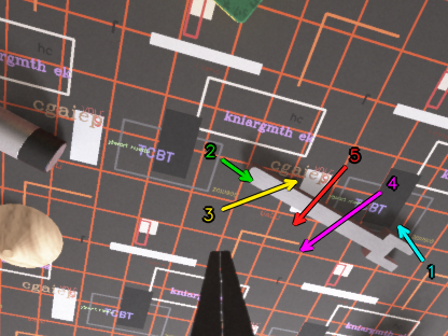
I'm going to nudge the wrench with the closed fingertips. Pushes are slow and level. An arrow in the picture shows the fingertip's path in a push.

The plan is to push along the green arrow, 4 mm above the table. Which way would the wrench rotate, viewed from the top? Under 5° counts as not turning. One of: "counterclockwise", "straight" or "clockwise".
straight
